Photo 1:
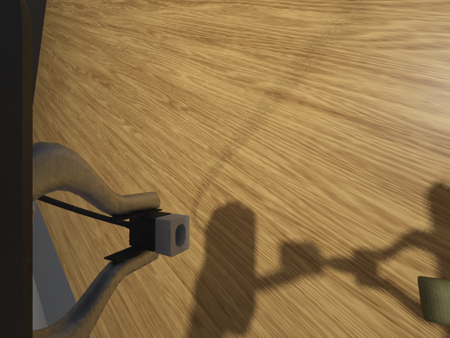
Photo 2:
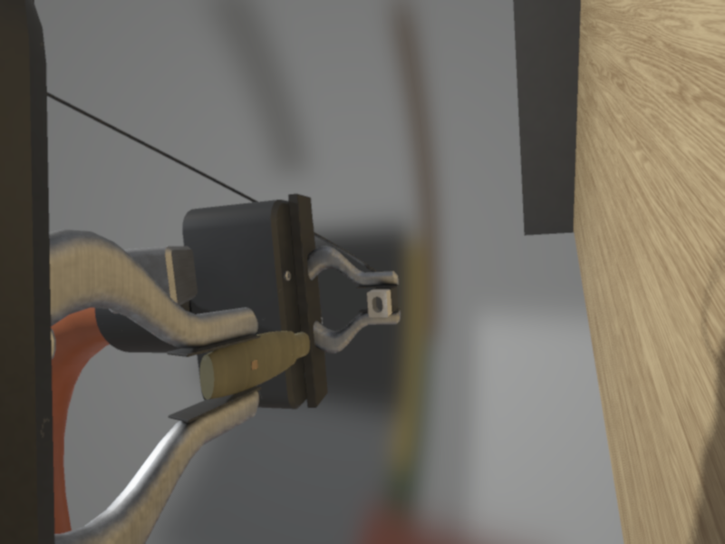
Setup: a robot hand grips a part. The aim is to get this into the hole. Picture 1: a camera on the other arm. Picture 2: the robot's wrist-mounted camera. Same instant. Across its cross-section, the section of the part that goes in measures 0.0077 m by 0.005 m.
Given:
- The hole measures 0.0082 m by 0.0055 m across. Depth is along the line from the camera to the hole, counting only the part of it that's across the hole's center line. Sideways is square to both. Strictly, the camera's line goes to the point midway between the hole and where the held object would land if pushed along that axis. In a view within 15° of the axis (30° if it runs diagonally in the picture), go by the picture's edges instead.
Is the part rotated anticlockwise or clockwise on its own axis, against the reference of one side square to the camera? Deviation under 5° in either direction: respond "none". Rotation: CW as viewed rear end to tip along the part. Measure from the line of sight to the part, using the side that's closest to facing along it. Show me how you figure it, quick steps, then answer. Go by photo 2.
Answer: Across its tip, its midline runs from [303, 332] to [303, 355]
Square to the camera, that would run from [299, 332] to [306, 354]
So it's rolled about 20° clockwise
=> clockwise
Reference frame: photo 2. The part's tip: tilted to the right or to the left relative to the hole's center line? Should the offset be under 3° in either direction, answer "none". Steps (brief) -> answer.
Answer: Tip at [303, 343]
30 mm back along its center line: [236, 366]
If it were straight, that would be at [245, 379]
The difference has a component of 8.8 px to the left
At about 3.32 px/mm, that's 8.8 / 3.32 = 2.7 mm
Its rear end leans asin(2.7 / 30) = 5° that way, so its tip points to the right
=> right
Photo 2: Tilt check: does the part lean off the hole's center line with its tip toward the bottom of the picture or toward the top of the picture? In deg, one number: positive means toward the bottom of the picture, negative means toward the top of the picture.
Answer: 5
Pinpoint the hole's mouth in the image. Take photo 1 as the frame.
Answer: [180, 235]
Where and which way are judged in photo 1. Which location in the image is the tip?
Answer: [421, 297]
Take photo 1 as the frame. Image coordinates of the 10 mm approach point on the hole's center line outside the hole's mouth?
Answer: [202, 239]
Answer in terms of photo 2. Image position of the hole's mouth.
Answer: [377, 304]
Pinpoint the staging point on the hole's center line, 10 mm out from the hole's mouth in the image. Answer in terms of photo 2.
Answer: [371, 308]
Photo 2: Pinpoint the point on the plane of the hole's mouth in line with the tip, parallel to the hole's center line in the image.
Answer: [366, 305]
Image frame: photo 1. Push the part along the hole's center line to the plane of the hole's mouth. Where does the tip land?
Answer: [168, 240]
